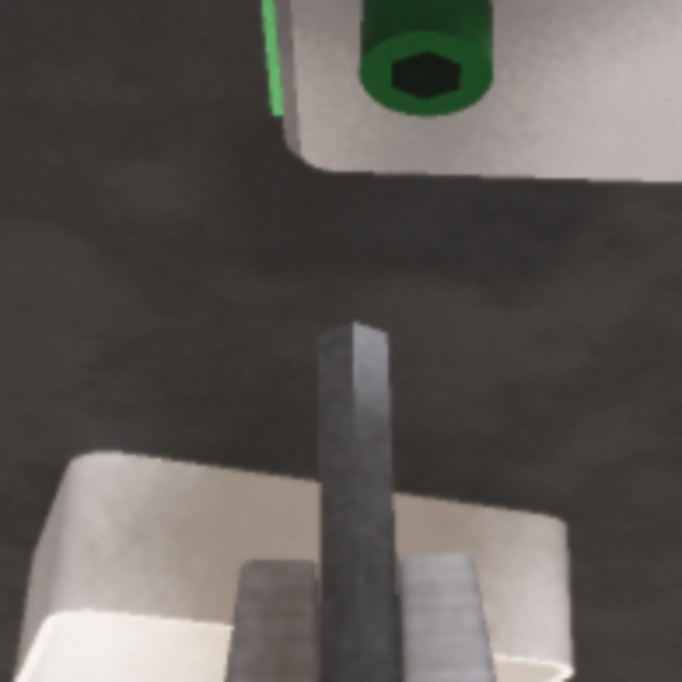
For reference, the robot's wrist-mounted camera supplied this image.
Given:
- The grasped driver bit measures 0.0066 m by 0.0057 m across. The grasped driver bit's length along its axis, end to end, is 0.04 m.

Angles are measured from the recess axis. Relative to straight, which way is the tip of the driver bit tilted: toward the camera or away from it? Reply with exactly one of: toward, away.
away
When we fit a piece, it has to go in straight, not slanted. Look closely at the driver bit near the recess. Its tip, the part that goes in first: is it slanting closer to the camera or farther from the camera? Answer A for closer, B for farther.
B
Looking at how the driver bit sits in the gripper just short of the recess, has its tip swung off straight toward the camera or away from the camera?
Its tip has swung 11° away from the camera.
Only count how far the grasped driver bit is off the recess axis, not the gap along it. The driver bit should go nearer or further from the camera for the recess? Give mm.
Nearer, 6.0 mm.
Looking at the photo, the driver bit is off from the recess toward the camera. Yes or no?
No
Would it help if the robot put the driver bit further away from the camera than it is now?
No
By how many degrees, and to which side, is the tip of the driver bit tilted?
3° to the left
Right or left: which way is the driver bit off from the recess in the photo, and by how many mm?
Left, 5.7 mm
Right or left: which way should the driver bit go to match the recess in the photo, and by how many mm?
Right, 5.7 mm
